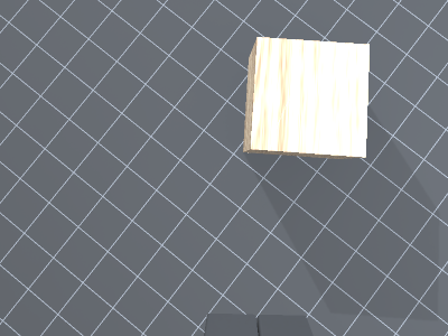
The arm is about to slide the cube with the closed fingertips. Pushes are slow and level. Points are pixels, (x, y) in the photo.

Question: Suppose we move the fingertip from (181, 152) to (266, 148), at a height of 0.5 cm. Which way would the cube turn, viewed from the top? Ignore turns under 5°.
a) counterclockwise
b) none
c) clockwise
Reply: a
